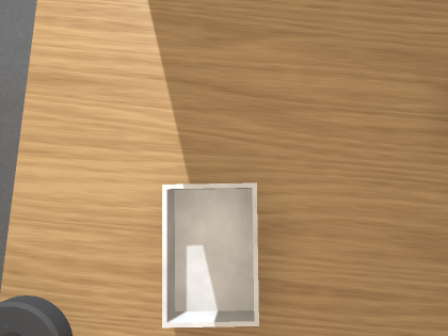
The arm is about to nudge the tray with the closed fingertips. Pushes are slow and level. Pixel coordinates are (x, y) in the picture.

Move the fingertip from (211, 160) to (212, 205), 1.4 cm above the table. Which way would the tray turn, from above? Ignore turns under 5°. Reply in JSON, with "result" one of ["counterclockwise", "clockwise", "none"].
{"result": "none"}
